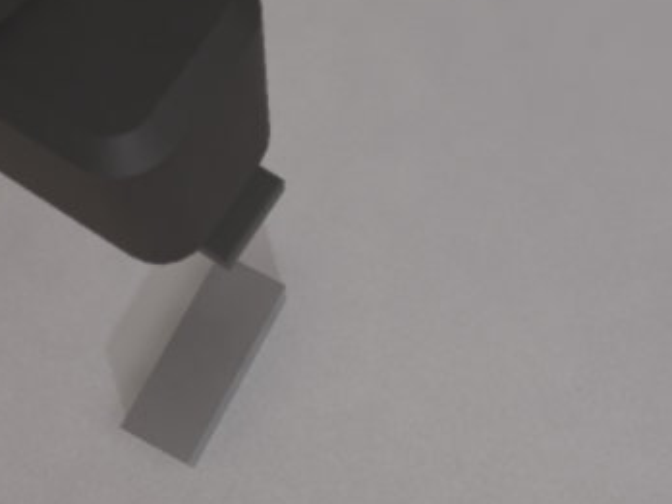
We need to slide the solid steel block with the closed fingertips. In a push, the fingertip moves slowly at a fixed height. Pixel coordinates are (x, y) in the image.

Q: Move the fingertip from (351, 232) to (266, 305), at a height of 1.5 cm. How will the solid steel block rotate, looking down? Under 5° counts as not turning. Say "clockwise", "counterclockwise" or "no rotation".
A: no rotation
